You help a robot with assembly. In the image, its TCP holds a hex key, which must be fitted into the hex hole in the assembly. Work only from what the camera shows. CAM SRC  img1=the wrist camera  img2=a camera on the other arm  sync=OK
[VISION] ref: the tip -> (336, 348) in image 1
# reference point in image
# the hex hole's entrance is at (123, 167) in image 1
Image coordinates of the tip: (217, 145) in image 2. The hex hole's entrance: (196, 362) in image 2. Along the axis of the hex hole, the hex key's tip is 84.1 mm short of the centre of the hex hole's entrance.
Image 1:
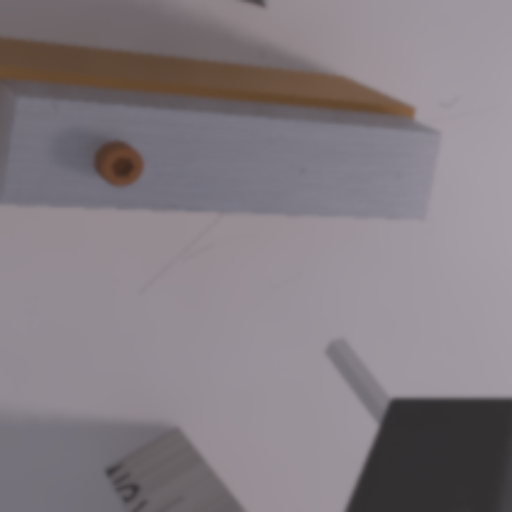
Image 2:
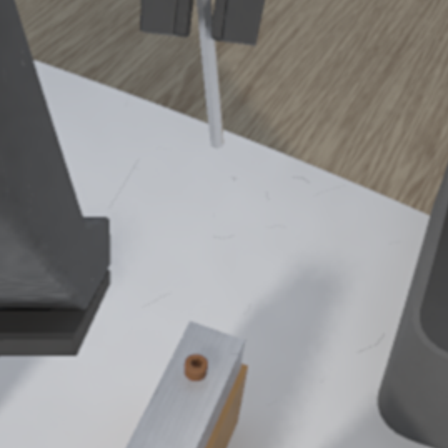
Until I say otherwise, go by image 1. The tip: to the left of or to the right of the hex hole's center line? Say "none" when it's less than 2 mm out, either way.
none
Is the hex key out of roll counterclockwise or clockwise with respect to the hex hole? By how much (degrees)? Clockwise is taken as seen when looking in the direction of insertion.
Hard to tell from this view: somewhere between 4° clockwise and 28° counterclockwise. I'd look again from closer, or from another side.
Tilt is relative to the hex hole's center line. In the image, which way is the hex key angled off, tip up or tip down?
Tip up
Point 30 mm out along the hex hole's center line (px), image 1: (181, 217)
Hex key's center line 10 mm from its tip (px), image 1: (371, 394)
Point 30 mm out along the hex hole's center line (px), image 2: (202, 298)
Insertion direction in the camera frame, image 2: [-0.04, 0.56, 0.83]
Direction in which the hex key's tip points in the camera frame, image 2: [0.10, 0.61, 0.78]
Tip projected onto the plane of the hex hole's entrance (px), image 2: (196, 362)
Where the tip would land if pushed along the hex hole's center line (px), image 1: (123, 167)
